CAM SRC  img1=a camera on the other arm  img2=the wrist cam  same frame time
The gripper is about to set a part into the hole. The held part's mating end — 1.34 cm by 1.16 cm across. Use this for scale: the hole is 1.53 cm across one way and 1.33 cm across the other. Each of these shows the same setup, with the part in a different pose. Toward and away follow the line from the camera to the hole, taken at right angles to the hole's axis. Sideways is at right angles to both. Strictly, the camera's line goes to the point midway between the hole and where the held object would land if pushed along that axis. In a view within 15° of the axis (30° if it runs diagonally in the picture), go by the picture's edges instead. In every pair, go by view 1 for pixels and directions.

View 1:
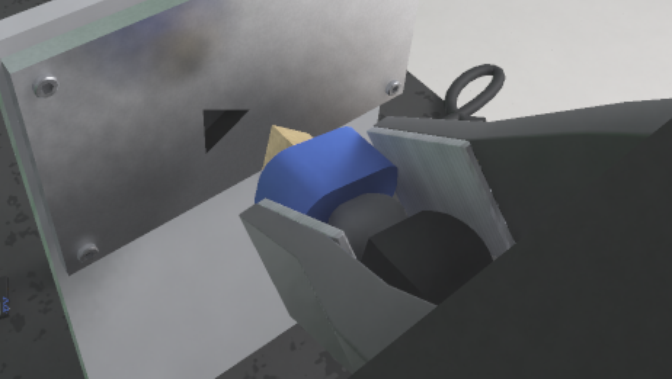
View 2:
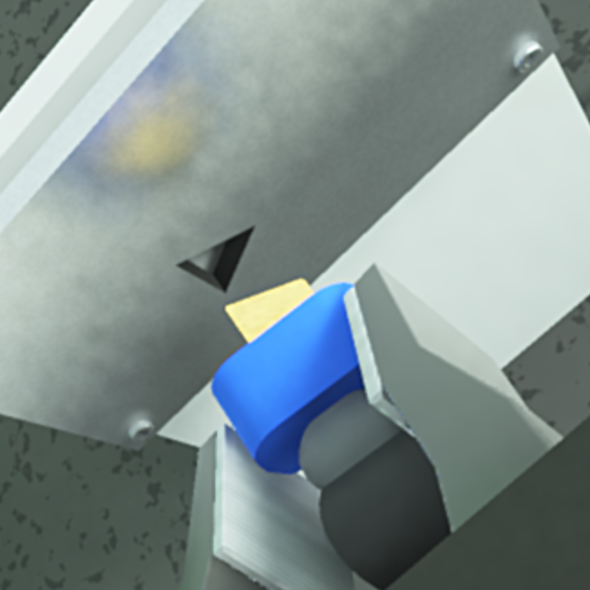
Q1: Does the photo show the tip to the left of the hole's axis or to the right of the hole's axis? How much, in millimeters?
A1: 7 mm right
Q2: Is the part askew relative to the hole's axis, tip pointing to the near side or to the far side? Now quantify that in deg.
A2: 0 degrees
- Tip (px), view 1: [280, 142]

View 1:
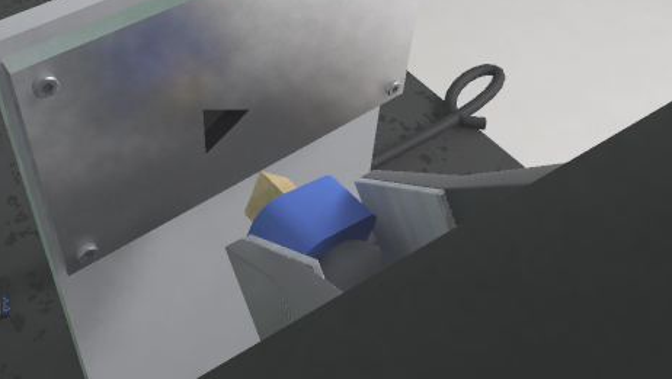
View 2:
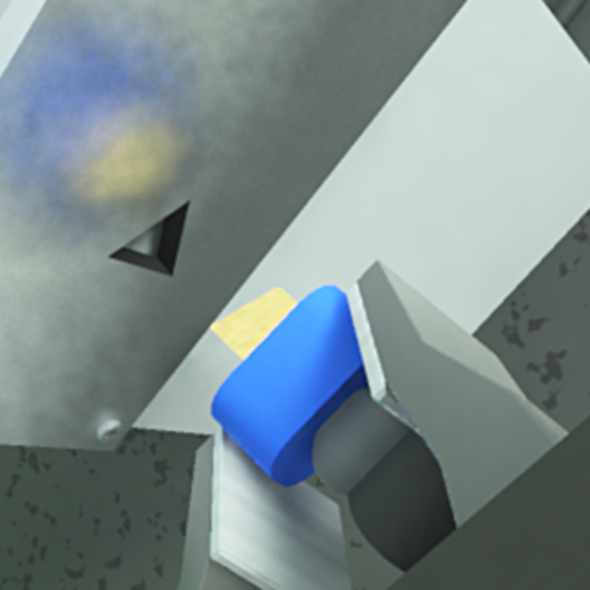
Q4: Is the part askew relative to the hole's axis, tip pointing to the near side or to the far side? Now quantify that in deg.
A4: 6 degrees to the near side
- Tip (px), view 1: [263, 186]

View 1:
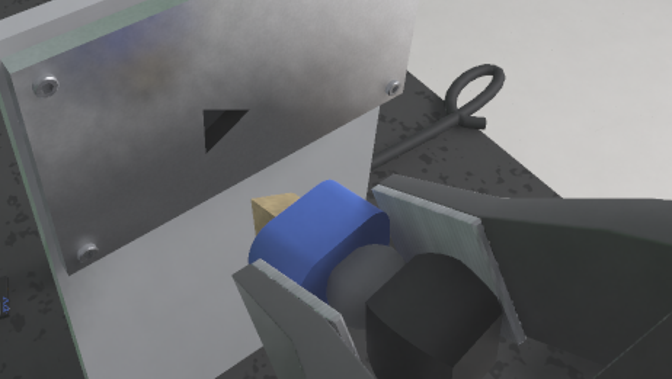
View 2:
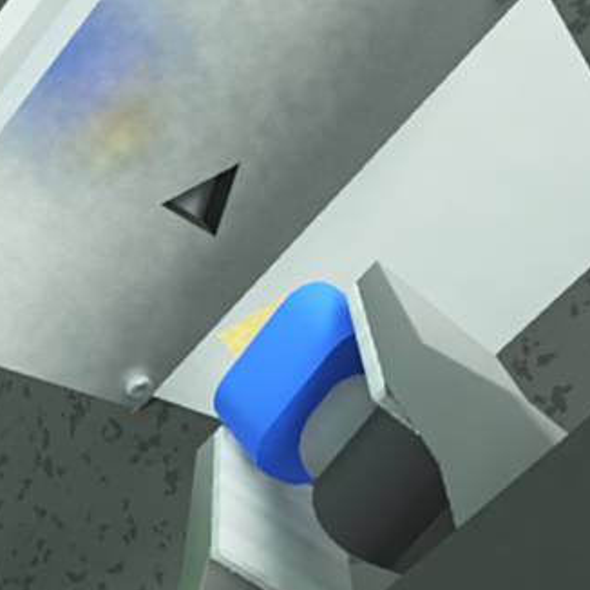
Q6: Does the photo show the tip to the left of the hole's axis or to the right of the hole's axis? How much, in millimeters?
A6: 5 mm left
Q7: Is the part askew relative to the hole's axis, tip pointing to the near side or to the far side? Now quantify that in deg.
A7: 4 degrees to the far side
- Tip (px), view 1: [266, 211]

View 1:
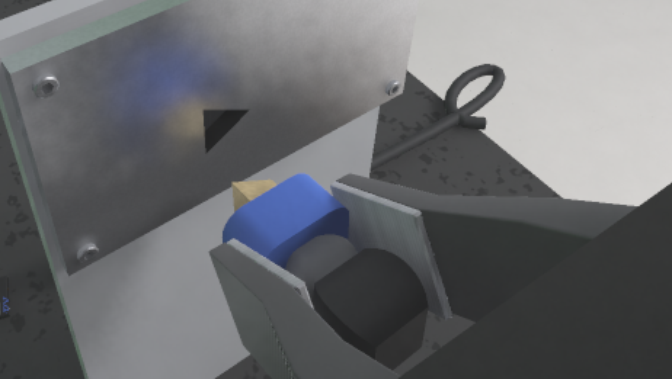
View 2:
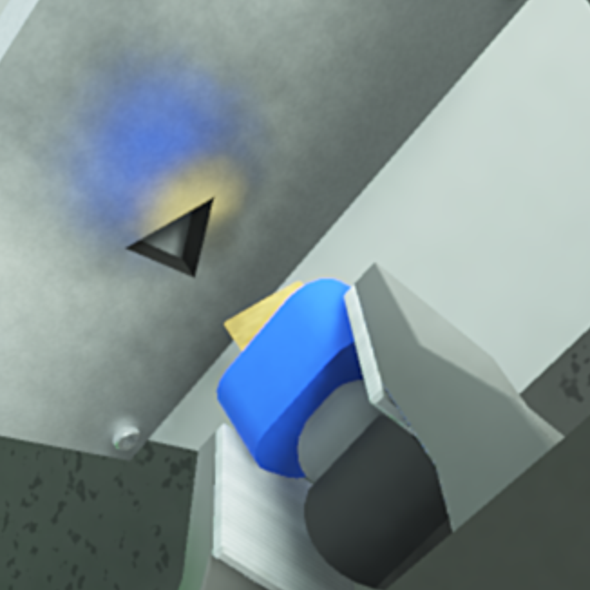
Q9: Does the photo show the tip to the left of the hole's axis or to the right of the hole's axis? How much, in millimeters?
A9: 6 mm left
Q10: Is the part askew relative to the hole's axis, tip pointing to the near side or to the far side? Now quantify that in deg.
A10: 3 degrees to the far side
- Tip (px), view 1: [245, 193]

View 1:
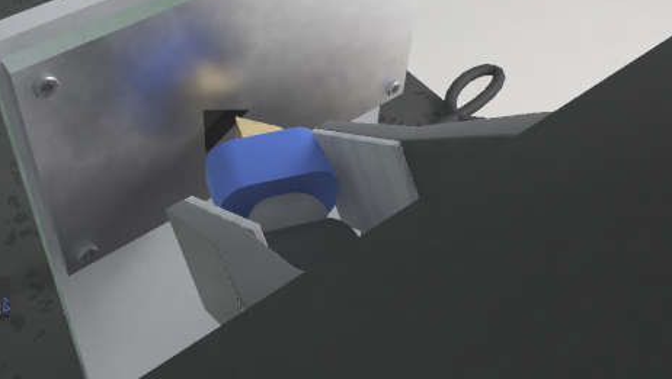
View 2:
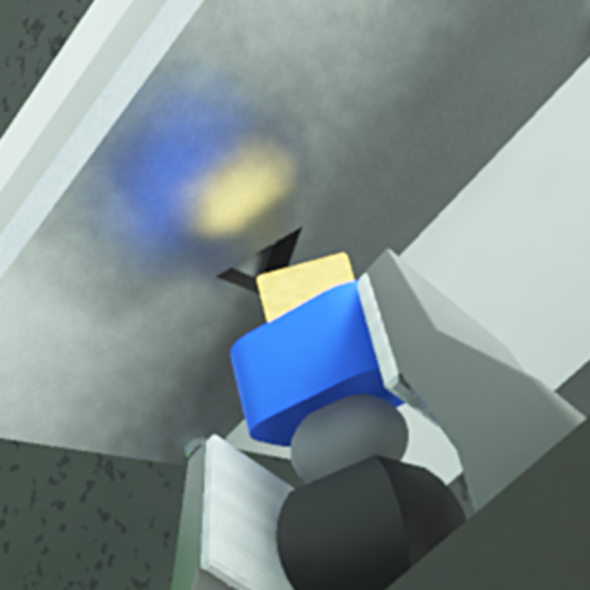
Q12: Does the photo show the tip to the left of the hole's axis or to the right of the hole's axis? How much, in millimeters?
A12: 4 mm right
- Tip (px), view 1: [250, 133]
